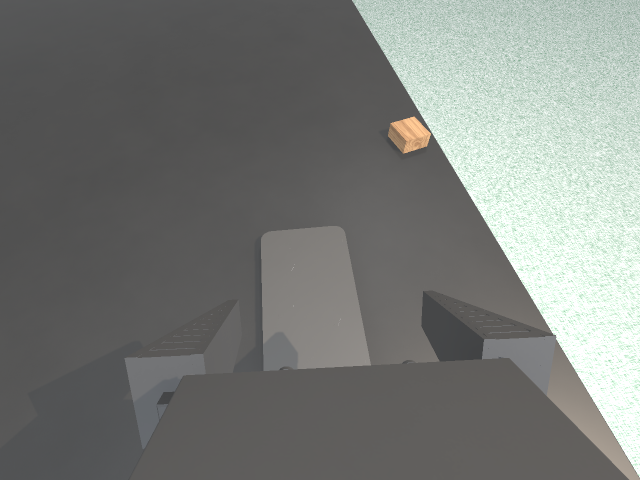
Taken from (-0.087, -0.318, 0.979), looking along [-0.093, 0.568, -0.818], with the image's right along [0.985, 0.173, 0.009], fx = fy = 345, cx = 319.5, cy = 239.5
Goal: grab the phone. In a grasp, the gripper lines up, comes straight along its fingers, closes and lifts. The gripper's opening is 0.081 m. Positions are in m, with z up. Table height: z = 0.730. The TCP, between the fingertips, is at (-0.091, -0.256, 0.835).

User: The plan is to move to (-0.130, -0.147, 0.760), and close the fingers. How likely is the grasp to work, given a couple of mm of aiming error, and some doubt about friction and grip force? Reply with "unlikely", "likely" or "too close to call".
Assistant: unlikely
